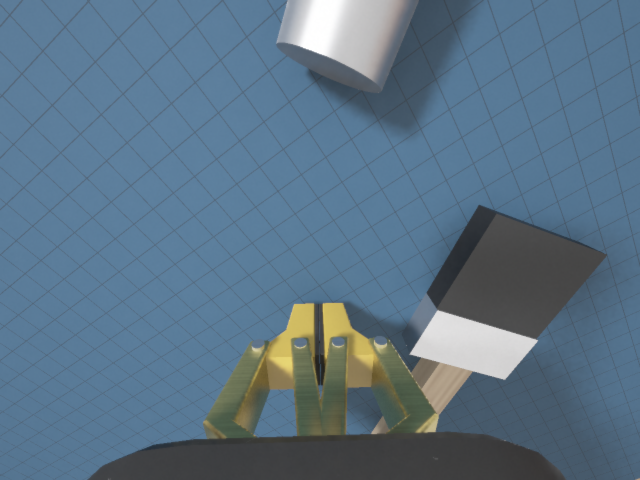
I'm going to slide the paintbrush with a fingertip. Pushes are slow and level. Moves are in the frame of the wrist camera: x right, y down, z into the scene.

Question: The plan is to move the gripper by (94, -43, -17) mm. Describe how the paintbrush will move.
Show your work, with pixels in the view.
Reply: The push goes from (318, 317) to (554, 222).
In the view, it goes mostly right.
The center of mass is at (459, 345).
The push's line passes above the center of mass.
Pushing right, above the center of mass, turns it clockwise.
Answer: It slides, and turns clockwise by about 25° (seen from above).

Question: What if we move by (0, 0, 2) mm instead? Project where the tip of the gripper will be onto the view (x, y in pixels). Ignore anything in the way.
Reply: (318, 316)
